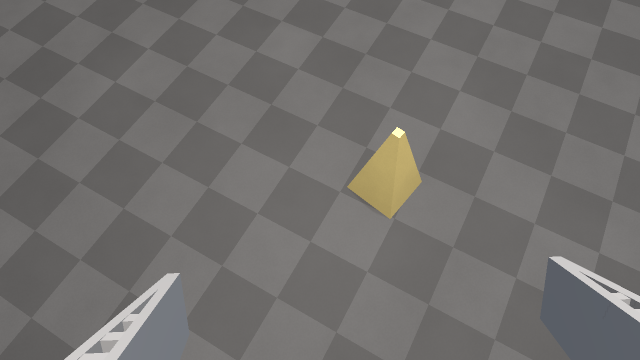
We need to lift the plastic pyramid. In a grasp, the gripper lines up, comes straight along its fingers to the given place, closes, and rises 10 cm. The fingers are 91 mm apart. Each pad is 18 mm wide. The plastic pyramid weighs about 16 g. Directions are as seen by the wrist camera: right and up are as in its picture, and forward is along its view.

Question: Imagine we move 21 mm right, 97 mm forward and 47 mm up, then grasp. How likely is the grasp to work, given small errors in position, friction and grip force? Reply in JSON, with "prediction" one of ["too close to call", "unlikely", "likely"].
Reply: {"prediction": "too close to call"}

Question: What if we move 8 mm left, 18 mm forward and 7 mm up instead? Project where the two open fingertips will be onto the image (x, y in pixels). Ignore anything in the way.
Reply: (176, 262) and (484, 249)

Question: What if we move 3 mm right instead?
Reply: (194, 304) and (553, 288)
